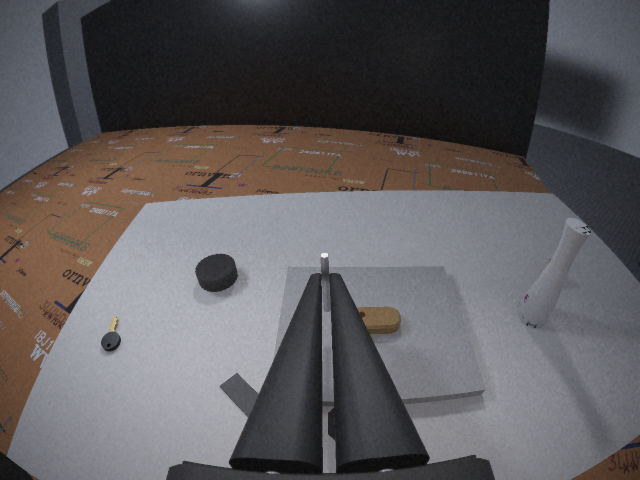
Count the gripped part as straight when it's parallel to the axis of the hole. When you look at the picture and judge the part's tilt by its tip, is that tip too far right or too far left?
The tip is too far right.
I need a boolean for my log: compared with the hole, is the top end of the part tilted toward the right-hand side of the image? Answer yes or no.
no
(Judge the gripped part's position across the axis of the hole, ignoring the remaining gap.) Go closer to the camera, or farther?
Farther.
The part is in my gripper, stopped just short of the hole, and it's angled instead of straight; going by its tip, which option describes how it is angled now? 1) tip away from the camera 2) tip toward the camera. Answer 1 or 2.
2
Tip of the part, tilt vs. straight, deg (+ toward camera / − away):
3°
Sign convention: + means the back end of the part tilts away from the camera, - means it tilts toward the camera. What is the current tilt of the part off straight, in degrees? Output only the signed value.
+3
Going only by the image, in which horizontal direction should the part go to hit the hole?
Rightward
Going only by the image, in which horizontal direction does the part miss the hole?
Leftward
